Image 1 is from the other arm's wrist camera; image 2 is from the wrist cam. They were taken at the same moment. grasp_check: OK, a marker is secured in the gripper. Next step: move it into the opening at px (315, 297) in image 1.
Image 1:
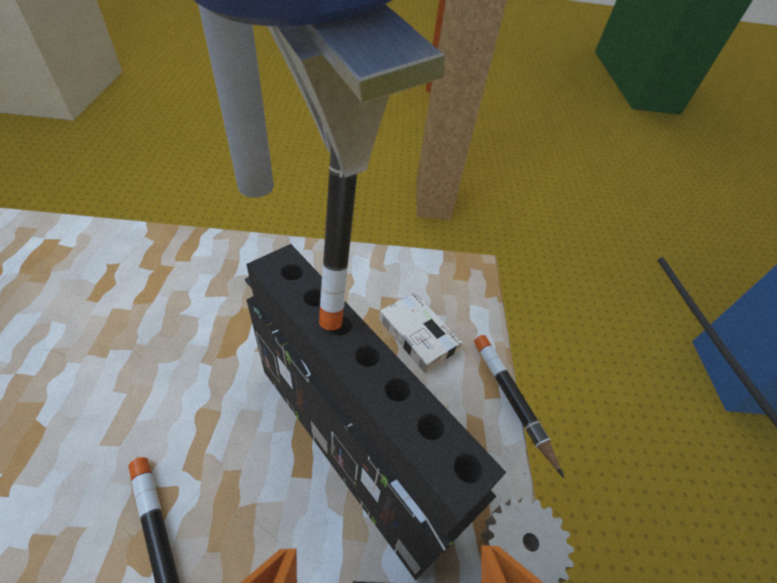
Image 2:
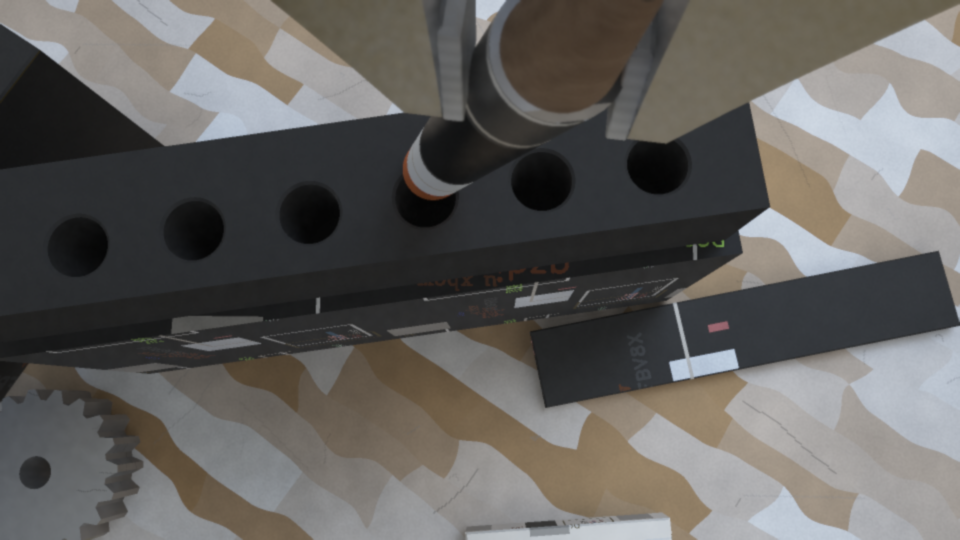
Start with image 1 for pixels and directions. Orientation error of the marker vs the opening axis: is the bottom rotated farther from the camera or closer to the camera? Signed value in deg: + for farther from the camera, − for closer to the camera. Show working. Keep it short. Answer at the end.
If it were straight, the marker would be seen about 36° from end-on
It's seen about 50° from end-on
Its upper end leans 50 - 36 = 14° farther from the camera, so its bottom points closer to the camera
Answer: -14
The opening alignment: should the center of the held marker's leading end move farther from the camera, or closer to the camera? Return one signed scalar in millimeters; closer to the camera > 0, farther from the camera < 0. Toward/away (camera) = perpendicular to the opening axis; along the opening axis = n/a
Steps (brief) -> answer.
Image 1: bottom at (330, 324), opening at (315, 297)
Image 2: bottom at (432, 170), opening at (541, 180)
Let g be the gap along the axis, d the offset away from image 1's camera, and s the offset to the right in image 1
s ≈ 7.9 mm
In image 1 it looks -14.9 mm out along the axis: 0.64 g + 0.77 d - 0.02 s = -14.9
In image 2 it looks -22.3 mm across the axis (right is positive): 0.97 d - 0.24 s = -22.3
Solving: g = 2.3 mm, d = -21.0 mm
Answer: -21.0
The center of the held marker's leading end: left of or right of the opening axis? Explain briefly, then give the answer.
Bottom at (330, 324), opening at (315, 297)
Gap along the axis ≈ 2.4 mm
Pushed straight in, it lands at (330, 326)
Its miss has a component of 14.3 px right
Scale that way ≈ 1.81 px/mm
Offset = 14.3 / 1.81 = 7.9 mm
Answer: right
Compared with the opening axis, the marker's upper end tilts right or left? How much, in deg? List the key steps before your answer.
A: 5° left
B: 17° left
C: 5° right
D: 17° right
Bottom at (330, 324)
50 mm back along its center line: (337, 242)
If it were straight, that would be at (329, 259)
The difference has a component of 9.1 px right
At about 2.17 px/mm, that's 9.1 / 2.17 = 4.2 mm
Its upper end leans asin(4.2 / 50) = 5° that way, so its bottom points left
Answer: C
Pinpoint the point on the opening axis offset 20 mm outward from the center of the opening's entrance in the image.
(313, 273)
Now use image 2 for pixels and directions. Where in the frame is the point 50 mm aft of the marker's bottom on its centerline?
(468, 136)
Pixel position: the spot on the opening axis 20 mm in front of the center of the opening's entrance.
(547, 151)
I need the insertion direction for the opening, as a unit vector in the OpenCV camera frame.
[0.02, 0.16, 0.99]
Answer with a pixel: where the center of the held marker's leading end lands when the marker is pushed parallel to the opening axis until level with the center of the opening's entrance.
(433, 173)
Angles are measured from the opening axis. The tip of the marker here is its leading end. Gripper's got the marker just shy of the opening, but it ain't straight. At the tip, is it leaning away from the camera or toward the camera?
Away
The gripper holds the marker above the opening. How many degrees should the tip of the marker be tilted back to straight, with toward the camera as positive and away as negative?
+11°
